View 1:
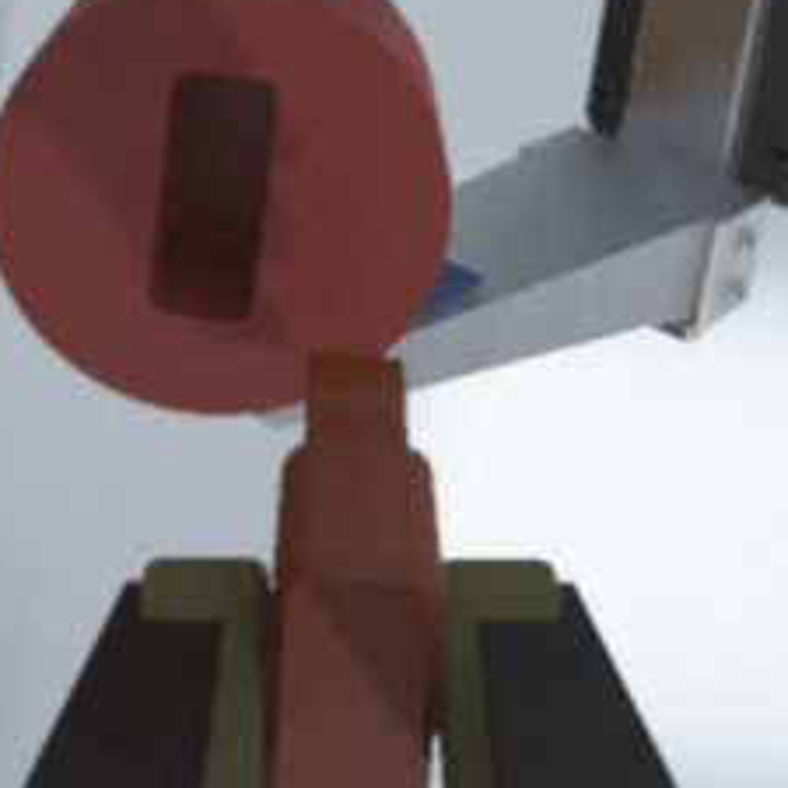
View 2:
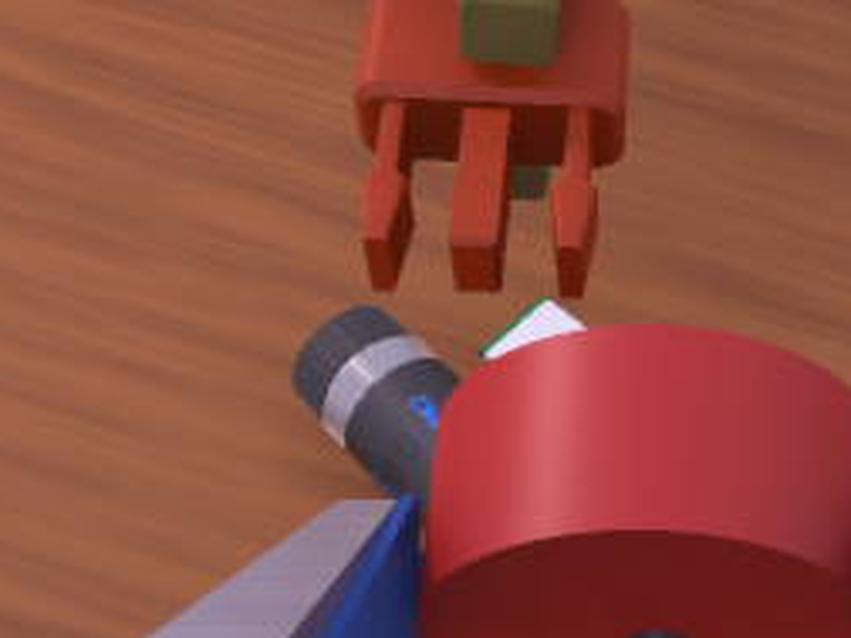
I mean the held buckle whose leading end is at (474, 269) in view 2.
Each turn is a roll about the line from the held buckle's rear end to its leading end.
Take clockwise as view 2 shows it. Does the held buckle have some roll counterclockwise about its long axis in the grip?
yes
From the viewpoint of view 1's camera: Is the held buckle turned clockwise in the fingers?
yes
